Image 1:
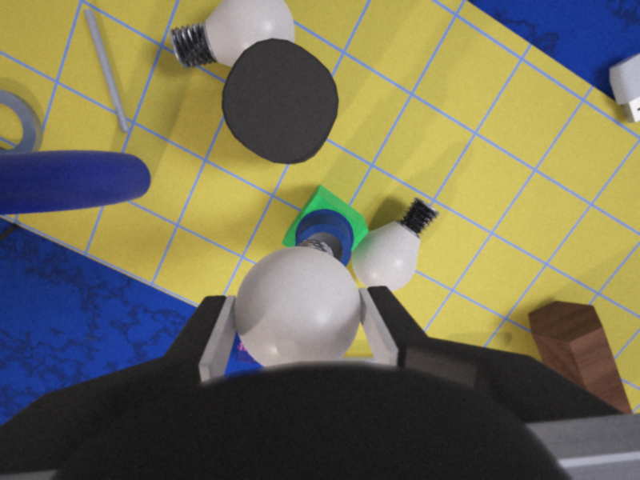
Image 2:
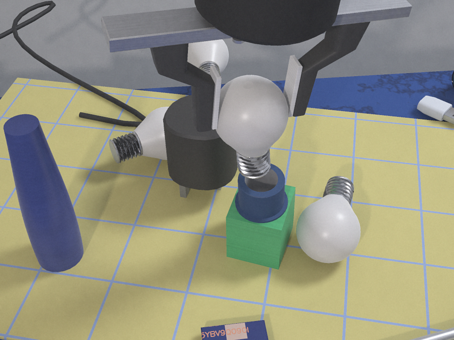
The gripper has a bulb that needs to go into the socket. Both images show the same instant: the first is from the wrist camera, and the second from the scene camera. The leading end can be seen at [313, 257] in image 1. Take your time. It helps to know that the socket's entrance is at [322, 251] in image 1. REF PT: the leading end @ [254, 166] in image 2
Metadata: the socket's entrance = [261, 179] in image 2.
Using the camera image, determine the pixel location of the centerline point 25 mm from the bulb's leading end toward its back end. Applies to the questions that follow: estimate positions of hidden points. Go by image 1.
[304, 287]
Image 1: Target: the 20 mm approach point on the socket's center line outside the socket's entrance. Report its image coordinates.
[320, 271]
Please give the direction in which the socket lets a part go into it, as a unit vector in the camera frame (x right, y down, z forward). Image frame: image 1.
[0.05, -0.33, 0.94]
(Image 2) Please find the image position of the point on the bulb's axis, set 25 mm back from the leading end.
[251, 133]
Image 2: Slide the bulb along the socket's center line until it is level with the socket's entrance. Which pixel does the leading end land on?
[254, 179]
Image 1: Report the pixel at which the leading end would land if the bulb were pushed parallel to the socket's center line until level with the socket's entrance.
[314, 249]
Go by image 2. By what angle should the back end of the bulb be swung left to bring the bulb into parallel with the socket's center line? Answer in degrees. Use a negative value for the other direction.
-2.1
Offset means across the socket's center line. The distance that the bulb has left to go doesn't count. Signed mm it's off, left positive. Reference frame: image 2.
3.6 mm
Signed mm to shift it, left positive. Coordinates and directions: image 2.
-3.6 mm
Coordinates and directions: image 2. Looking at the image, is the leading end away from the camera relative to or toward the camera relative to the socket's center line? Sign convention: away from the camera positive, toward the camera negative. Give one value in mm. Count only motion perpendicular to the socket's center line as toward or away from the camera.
-0.2
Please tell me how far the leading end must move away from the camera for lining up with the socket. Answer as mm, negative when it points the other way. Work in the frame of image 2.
+0.2
